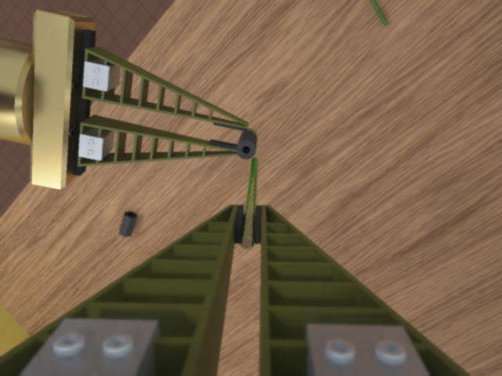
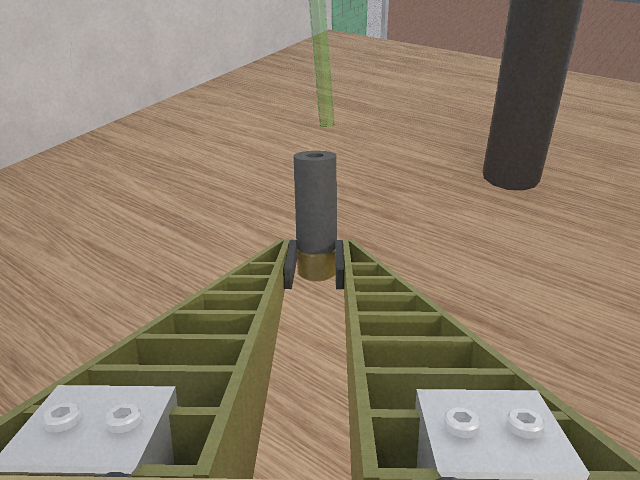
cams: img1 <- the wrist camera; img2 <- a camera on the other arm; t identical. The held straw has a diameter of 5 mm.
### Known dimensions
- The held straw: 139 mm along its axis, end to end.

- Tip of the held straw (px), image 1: (255, 160)
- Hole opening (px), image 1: (246, 150)
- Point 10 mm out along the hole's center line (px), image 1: (245, 153)
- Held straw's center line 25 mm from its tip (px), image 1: (254, 169)
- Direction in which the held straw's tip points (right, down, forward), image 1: [0.03, -0.28, 0.96]
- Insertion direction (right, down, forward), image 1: [0.05, -0.34, 0.94]
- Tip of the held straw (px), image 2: (327, 125)
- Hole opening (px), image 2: (315, 155)
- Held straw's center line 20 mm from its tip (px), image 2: (321, 60)
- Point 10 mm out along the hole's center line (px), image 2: (314, 123)
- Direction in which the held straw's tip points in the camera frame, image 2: [0.09, 0.92, 0.37]
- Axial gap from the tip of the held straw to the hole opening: 8.0 mm
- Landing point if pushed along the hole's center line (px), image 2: (327, 150)
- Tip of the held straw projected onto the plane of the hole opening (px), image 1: (255, 157)
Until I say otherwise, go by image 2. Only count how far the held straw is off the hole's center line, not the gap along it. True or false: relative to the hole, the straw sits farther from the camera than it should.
True
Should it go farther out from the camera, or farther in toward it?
Farther in toward the camera, 7.4 mm.
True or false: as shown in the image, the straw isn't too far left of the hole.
True
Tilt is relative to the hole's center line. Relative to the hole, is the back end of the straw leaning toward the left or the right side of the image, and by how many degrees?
Toward the left side, 4 degrees
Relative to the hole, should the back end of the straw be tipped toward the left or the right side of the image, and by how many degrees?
Toward the right side, 4 degrees
